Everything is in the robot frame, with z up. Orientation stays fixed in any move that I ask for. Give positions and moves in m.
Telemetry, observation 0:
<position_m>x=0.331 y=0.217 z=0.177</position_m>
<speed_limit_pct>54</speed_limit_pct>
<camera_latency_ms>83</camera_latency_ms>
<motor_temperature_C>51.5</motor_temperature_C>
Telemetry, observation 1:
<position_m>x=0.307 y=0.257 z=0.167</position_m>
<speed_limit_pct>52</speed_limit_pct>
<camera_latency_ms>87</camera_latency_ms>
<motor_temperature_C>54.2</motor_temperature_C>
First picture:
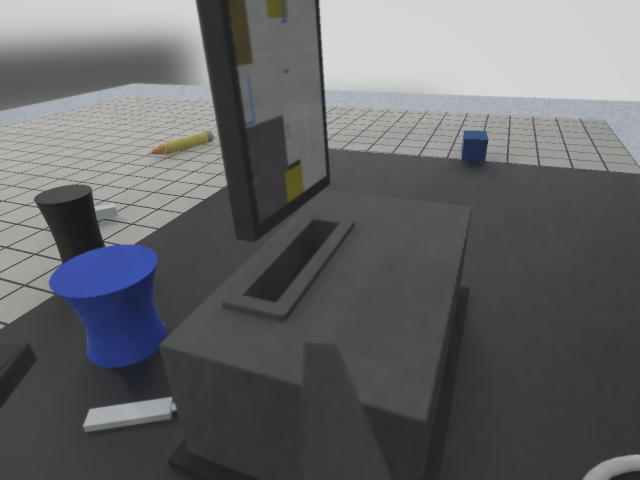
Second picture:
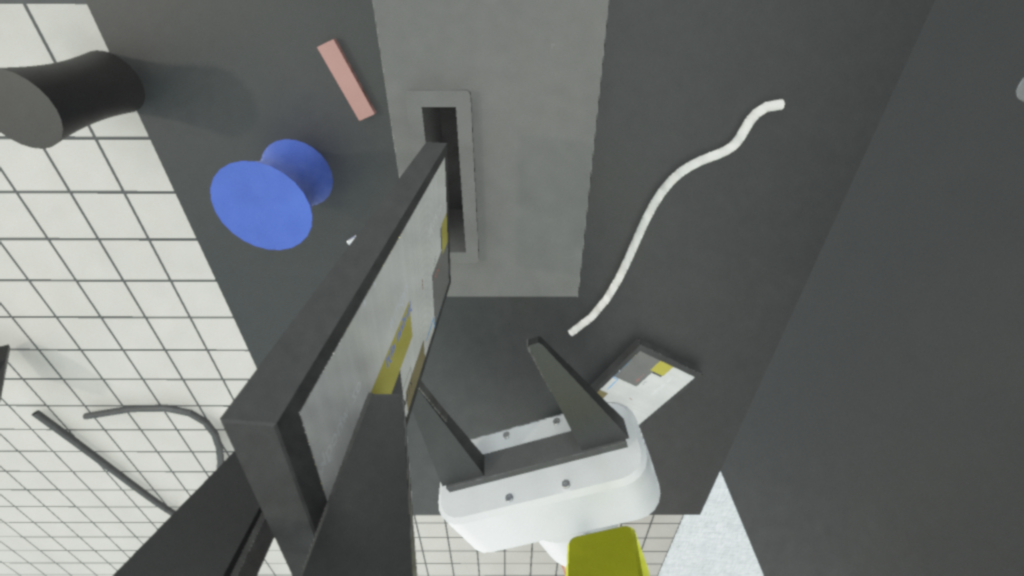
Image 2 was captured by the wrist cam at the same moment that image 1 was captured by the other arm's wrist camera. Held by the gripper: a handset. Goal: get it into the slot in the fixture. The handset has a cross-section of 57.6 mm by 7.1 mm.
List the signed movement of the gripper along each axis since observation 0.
x=-0.024 y=0.040 z=-0.010

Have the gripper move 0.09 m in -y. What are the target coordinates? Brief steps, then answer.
Now at x=0.307 y=0.257 z=0.167
Move by x=0.000 y=-0.090 z=0.000
x: 0.307 + 0.000 = 0.307
y: 0.257 - 0.090 = 0.167
z: 0.167 + 0.000 = 0.167
=> x=0.307 y=0.167 z=0.167
